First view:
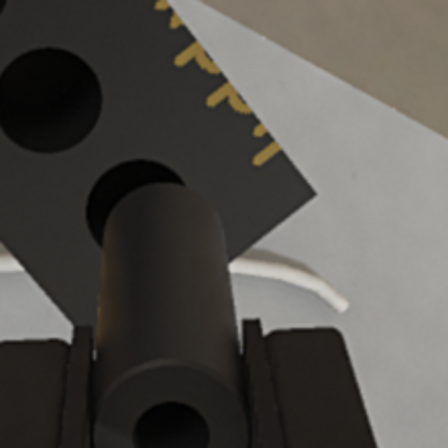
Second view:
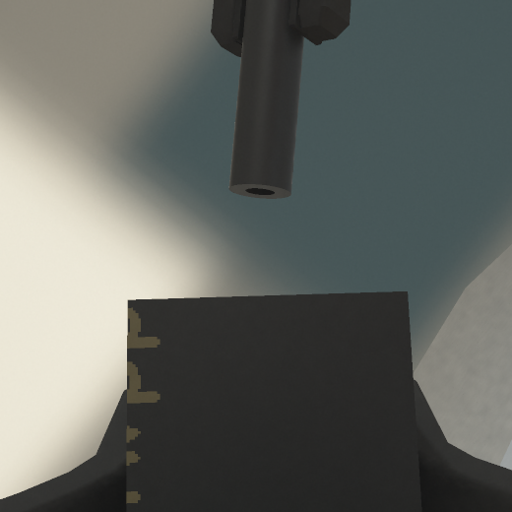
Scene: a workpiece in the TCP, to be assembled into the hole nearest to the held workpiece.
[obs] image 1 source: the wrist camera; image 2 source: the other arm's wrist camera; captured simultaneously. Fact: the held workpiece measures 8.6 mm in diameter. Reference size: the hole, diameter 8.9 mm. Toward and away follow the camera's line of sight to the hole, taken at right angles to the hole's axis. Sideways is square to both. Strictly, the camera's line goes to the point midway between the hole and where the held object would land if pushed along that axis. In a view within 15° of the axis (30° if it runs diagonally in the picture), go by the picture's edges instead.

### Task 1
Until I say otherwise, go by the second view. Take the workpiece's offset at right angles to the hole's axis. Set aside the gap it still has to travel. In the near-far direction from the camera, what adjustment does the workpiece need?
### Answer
Move it farther from the camera.
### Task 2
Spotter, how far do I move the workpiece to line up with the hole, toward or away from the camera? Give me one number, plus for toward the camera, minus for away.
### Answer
-3.8 mm
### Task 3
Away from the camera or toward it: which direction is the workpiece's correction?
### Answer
Away from the camera.
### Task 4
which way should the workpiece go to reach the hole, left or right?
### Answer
right
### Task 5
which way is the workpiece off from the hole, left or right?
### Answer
left
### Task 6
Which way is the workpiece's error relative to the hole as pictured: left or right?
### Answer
Left
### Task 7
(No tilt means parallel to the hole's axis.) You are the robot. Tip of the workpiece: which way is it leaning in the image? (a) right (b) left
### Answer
b
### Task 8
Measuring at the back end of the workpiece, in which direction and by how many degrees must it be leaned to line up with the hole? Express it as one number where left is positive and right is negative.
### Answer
+7°
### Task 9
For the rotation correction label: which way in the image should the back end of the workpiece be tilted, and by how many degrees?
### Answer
Left, 7°
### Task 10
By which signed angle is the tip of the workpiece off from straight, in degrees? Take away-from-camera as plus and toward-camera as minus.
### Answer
+4°
